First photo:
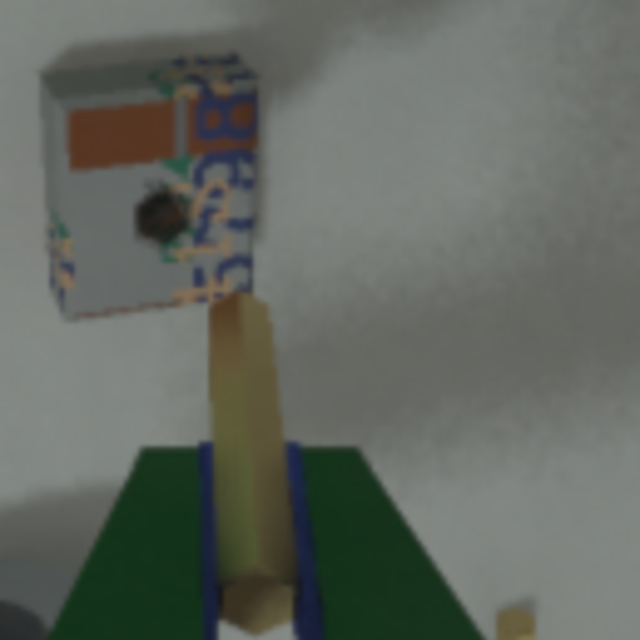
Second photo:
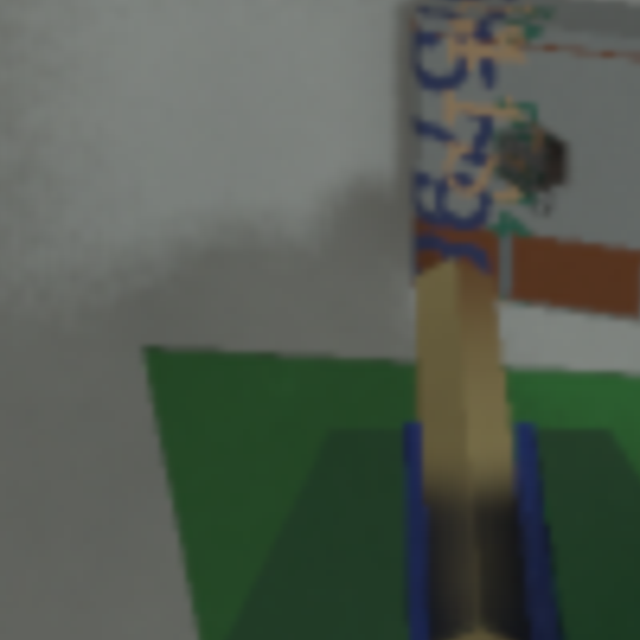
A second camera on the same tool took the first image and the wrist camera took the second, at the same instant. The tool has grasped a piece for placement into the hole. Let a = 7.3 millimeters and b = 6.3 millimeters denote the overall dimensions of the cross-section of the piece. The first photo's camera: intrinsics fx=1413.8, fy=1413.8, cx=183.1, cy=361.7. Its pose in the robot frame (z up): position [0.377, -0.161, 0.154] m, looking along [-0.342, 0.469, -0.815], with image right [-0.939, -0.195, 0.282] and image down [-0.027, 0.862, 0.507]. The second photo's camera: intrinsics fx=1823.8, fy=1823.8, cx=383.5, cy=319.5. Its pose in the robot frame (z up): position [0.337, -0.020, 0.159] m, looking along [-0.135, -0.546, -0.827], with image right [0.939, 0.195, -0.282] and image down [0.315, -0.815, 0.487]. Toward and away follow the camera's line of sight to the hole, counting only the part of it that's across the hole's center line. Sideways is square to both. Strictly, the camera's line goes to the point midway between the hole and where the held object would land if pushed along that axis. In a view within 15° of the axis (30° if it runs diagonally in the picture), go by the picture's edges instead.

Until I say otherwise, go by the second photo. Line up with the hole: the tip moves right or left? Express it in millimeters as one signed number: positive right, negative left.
0.5
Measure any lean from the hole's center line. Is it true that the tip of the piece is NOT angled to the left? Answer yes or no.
no
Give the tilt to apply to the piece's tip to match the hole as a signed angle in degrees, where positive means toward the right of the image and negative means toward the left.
+15.4°
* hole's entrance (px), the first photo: (166, 218)
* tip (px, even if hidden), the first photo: (238, 318)
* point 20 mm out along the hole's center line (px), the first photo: (217, 299)
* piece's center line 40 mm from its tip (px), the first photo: (255, 569)
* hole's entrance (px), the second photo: (529, 163)
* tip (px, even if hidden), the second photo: (454, 294)
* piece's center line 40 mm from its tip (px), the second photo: (475, 622)
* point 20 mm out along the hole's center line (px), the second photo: (476, 264)
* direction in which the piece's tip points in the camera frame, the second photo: [0.00, -0.52, 0.86]
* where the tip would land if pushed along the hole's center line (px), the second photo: (522, 165)
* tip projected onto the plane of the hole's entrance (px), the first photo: (171, 216)
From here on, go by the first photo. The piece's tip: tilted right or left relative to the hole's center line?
right
